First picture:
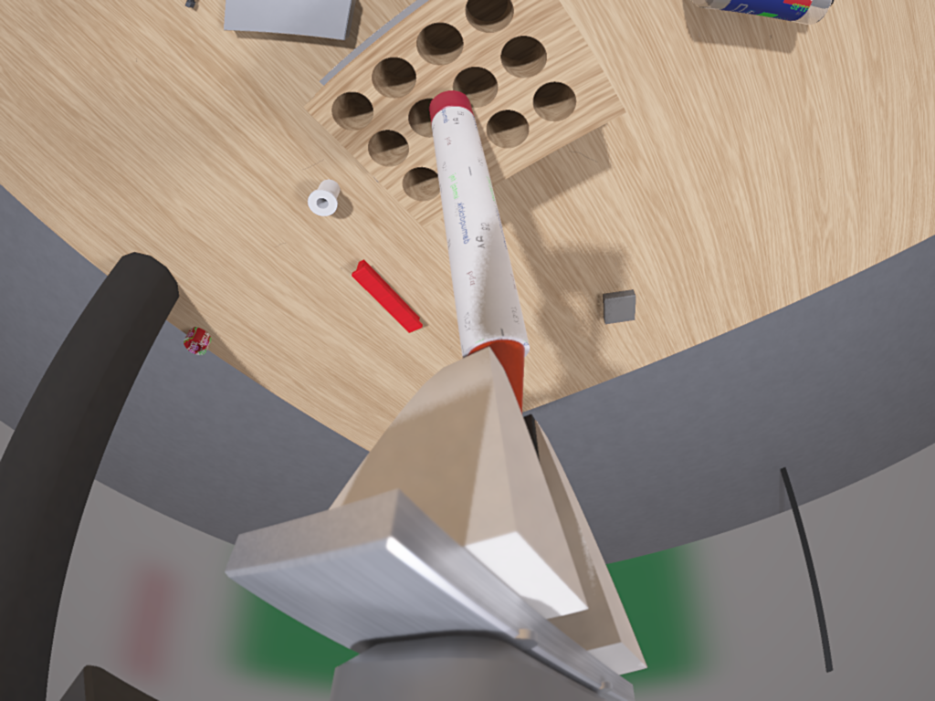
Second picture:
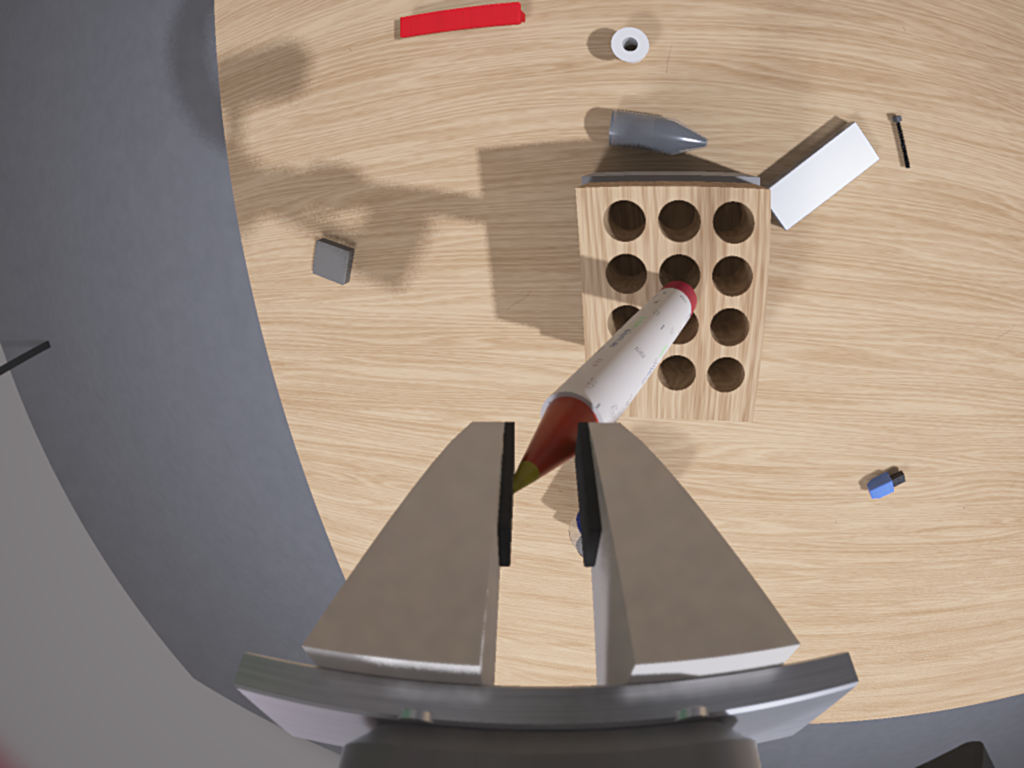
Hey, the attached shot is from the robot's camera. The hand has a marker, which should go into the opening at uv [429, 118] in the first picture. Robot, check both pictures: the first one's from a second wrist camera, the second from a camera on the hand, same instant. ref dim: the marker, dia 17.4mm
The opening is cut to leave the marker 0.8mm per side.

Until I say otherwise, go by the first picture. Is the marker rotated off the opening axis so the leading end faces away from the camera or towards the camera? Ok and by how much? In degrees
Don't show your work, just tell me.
towards, 10°

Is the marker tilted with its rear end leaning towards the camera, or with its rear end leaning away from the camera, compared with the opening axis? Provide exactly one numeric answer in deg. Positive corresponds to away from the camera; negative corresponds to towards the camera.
10

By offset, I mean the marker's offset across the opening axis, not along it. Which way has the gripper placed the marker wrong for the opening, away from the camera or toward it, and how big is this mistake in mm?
Toward the camera, 8 mm.

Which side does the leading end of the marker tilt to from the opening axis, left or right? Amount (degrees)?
left, 10°
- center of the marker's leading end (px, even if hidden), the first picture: (450, 106)
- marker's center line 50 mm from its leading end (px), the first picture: (464, 179)
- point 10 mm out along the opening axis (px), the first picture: (427, 126)
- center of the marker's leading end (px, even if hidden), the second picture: (678, 299)
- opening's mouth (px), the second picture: (679, 274)
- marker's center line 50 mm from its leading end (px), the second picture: (648, 334)
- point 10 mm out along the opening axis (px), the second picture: (680, 280)
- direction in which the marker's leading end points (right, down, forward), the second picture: [0.51, -0.40, 0.76]
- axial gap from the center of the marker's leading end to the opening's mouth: 2 mm
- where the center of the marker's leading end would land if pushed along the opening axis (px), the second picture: (678, 297)
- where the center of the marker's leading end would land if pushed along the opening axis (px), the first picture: (450, 105)
